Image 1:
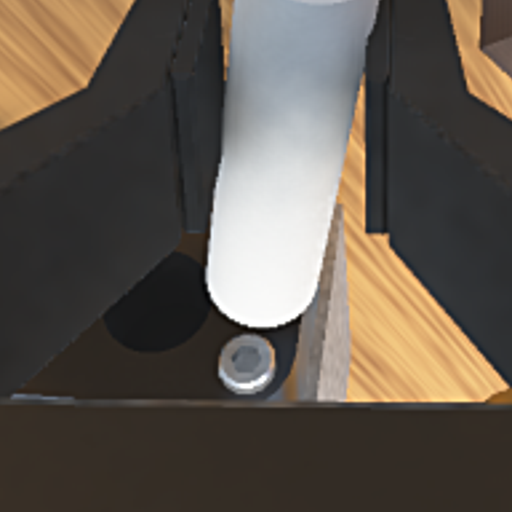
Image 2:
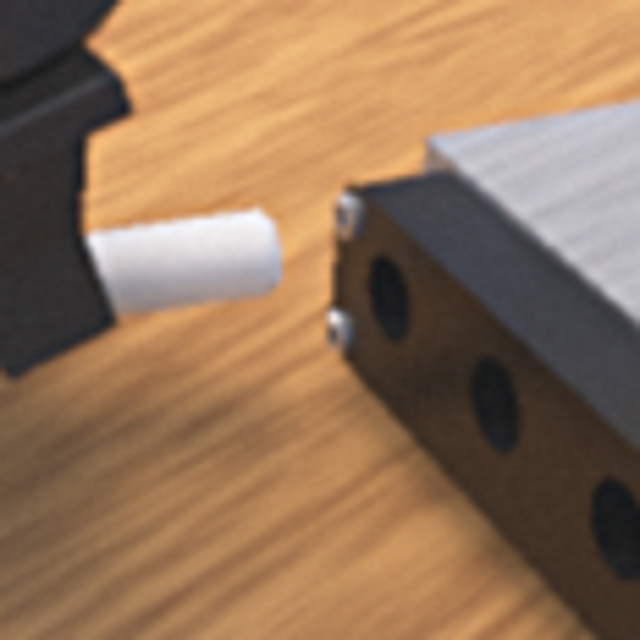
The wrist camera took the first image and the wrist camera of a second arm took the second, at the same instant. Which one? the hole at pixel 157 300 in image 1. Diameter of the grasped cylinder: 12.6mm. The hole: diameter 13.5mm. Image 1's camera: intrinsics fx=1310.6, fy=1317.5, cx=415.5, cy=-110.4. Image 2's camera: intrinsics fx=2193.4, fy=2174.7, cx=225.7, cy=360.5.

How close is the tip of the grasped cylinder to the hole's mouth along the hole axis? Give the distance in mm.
12.1 mm
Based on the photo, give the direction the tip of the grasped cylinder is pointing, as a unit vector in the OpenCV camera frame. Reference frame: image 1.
[-0.16, 0.71, 0.69]
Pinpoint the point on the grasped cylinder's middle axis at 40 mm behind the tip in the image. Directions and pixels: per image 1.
[295, 65]
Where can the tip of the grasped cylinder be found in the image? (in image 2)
[272, 252]
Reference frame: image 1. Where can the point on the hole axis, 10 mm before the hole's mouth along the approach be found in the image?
[146, 259]
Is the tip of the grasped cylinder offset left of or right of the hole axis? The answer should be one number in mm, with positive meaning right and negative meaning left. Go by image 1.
12.2
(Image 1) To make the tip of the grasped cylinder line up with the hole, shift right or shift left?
left
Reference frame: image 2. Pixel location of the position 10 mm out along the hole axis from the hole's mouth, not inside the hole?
[327, 310]
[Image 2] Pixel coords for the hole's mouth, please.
[389, 298]
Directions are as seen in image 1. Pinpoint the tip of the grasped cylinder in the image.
[261, 281]
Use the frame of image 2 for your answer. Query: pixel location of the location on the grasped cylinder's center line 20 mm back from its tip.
[140, 270]
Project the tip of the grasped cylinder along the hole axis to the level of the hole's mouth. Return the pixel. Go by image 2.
[345, 238]
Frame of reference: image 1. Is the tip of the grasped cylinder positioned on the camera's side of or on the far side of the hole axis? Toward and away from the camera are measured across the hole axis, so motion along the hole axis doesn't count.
camera's side
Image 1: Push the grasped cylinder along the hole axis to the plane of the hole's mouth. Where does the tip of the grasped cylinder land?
[269, 329]
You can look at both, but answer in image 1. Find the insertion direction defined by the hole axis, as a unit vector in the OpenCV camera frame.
[-0.01, 0.70, 0.72]
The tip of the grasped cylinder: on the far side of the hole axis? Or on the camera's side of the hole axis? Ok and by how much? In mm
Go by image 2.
far side, 10.6 mm
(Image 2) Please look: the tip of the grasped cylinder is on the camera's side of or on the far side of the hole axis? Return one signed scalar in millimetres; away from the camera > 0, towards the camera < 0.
10.6
